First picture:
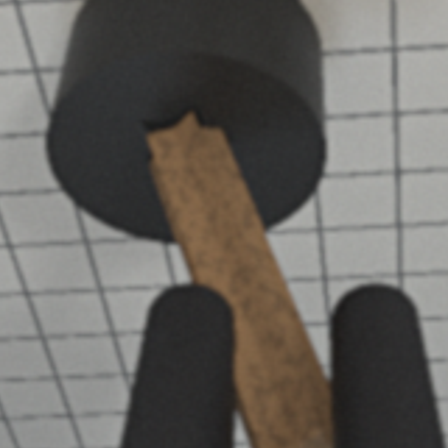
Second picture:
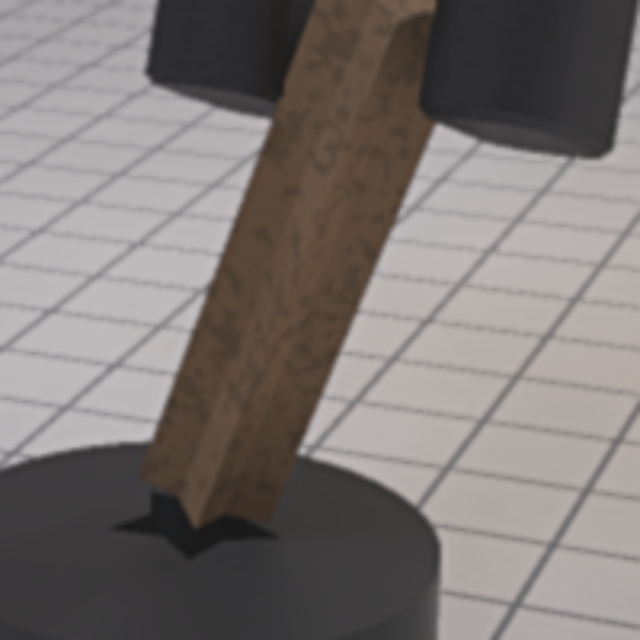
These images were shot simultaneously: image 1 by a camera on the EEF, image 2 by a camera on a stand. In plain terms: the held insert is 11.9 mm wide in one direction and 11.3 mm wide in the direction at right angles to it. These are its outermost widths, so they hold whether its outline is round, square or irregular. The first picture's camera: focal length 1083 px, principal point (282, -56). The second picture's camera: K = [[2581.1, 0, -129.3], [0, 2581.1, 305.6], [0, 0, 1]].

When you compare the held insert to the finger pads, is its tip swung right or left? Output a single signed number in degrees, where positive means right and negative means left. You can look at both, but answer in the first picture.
-21
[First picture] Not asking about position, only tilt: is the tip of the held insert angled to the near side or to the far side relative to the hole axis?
near side
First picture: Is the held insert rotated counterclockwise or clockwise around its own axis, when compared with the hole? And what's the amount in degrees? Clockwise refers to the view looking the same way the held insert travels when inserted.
3° clockwise
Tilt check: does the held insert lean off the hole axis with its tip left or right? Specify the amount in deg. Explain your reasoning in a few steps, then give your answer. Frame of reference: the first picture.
Tip at (180, 140)
30 mm back along its center line: (247, 311)
If it were straight, that would be at (162, 313)
The difference has a component of 84.9 px right
At about 7.79 px/mm, that's 84.9 / 7.79 = 10.9 mm
Its tail end leans asin(10.9 / 30) = 21° that way, so its tip points left
=> 21° left
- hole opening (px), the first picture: (184, 140)
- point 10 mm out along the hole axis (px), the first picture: (179, 190)
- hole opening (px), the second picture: (196, 522)
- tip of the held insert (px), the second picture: (206, 488)
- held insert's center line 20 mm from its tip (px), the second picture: (279, 304)
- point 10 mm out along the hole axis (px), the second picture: (198, 414)
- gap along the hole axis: 2.2 mm
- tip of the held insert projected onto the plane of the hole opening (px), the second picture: (205, 512)
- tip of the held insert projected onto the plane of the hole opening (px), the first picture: (181, 129)
